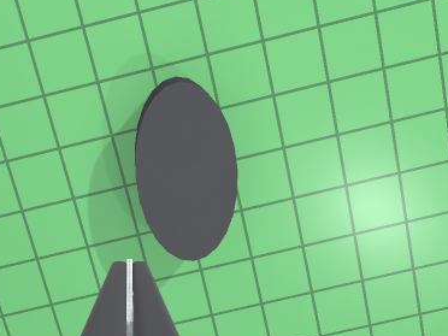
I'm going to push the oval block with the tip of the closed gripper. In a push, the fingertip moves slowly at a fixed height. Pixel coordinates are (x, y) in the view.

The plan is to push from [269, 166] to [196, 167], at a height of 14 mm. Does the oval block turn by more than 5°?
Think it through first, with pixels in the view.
In the view, it goes mostly left.
The center of mass is at [184, 168].
The push's line passes through the center of mass.
Pushing left, through the center of mass, slides it with almost no turn.
Answer: No.
